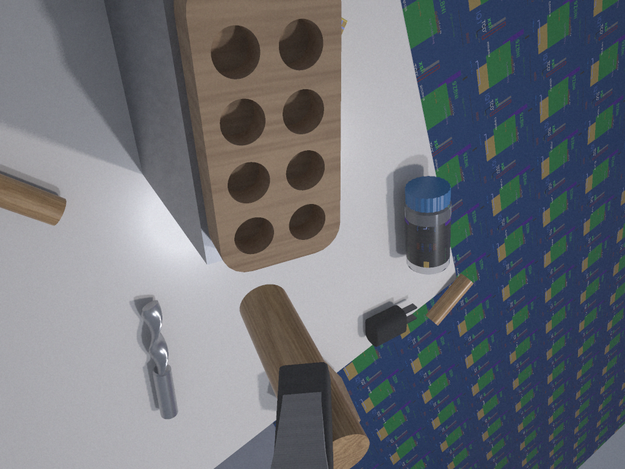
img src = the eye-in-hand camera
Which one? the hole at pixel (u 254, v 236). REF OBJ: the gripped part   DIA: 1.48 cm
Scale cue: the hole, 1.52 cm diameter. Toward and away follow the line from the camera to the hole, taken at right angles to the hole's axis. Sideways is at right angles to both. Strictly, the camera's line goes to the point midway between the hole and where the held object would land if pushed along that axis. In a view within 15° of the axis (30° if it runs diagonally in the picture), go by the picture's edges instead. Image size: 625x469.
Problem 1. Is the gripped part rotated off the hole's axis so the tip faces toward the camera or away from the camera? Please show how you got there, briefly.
If it were straight, the gripped part would be seen about 42° from end-on
It's seen about 46° from end-on
Its rear end leans 46 - 42 = 4° away from the camera, so its tip points toward the camera
So: Toward
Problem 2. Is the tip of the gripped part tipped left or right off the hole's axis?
Right
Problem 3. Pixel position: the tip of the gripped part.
[263, 303]
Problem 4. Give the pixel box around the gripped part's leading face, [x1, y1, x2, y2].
[239, 284, 286, 322]
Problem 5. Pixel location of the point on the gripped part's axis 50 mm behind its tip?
[335, 449]
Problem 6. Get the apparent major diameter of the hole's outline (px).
42 px
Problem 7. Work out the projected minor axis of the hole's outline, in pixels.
34 px
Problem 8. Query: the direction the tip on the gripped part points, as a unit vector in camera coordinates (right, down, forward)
[-0.39, -0.54, 0.74]
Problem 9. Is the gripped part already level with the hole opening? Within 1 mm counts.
No
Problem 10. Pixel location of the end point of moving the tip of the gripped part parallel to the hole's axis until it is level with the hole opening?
[226, 244]
